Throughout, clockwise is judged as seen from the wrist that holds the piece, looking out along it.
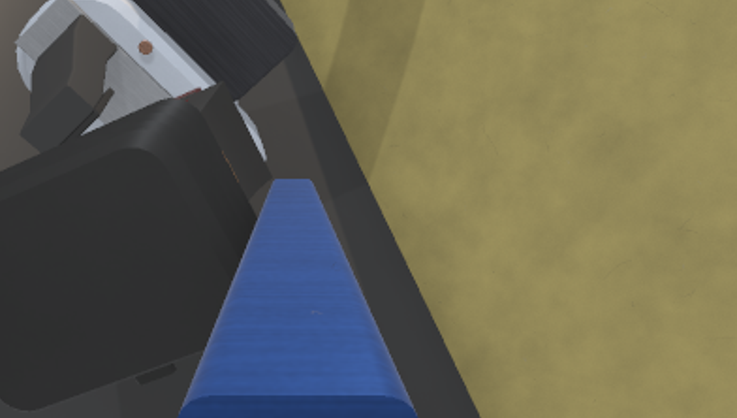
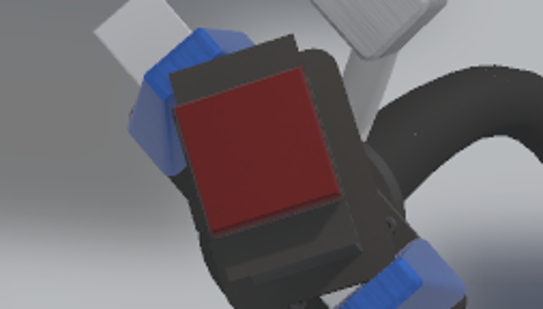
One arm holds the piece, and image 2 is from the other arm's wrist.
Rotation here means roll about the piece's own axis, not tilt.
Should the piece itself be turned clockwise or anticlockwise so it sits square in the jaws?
Clockwise
